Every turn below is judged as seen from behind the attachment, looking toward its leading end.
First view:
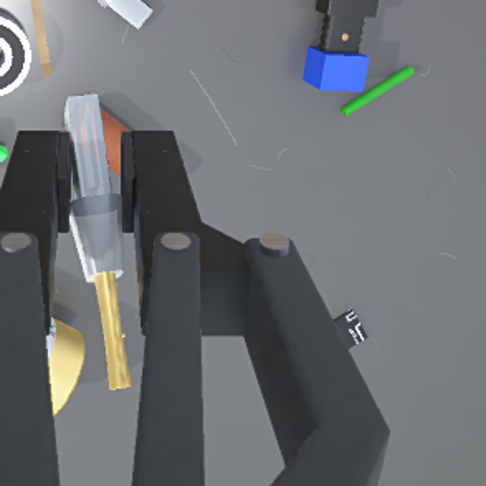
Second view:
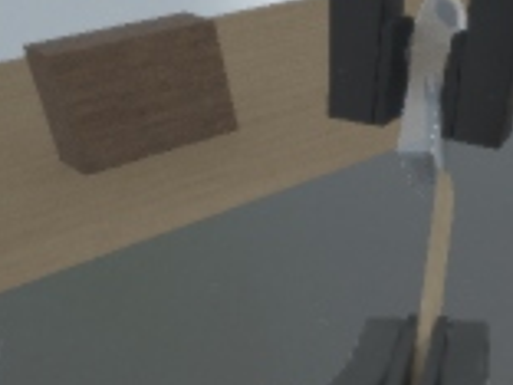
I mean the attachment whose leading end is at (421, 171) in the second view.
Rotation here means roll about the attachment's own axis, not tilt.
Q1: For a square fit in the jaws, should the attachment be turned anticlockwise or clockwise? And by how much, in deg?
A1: 5° anticlockwise
